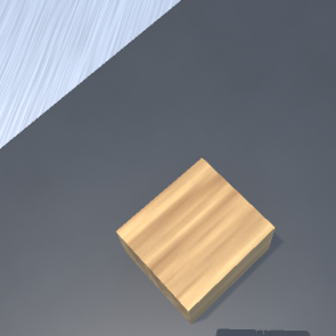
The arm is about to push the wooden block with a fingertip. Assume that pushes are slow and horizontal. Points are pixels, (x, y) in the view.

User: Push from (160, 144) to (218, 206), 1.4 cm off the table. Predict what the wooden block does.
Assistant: It slides, and turns clockwise by about 45° (seen from above).
